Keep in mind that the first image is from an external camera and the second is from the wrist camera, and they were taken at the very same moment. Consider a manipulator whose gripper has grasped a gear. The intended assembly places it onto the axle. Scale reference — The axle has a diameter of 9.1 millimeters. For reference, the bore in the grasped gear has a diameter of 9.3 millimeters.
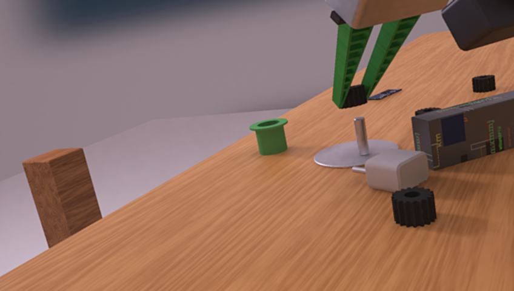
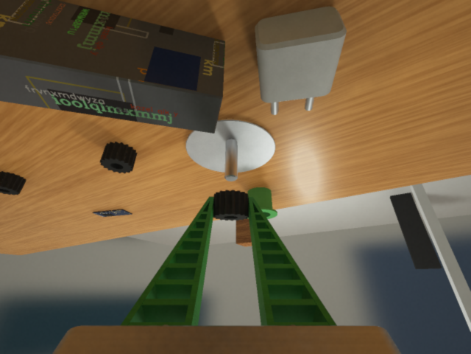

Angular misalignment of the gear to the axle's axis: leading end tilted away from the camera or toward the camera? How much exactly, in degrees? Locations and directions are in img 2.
toward, 6°
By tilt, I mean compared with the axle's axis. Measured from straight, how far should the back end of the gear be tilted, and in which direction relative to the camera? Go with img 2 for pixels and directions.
6°, toward the camera
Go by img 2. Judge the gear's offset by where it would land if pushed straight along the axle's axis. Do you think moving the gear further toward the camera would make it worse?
No
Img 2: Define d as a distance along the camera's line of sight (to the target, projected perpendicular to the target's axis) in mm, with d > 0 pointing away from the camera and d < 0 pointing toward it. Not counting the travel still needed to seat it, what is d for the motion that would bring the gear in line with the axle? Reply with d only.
-4.9
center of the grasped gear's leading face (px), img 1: [353, 105]
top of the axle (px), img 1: [358, 117]
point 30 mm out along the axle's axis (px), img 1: [353, 82]
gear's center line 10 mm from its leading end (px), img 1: [350, 93]
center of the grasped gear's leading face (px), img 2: [231, 195]
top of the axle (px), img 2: [231, 178]
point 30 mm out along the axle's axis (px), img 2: [230, 221]
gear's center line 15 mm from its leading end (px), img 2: [230, 216]
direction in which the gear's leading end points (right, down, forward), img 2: [0.01, -0.93, 0.37]
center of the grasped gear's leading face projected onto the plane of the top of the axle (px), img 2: [231, 182]
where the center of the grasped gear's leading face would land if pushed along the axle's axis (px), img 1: [355, 117]
